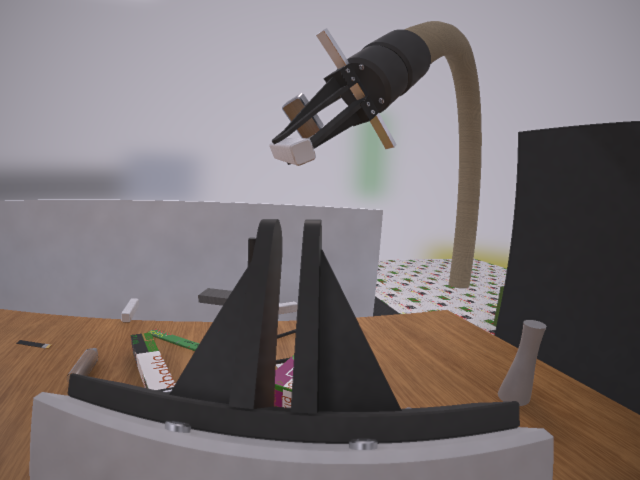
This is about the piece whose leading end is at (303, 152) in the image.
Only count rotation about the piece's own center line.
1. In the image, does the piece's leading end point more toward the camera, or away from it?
toward
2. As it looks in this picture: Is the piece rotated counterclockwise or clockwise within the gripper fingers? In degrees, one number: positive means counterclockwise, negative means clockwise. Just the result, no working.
-14
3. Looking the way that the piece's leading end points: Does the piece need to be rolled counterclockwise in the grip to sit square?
no
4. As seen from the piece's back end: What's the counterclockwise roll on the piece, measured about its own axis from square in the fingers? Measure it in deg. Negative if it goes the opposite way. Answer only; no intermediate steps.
14
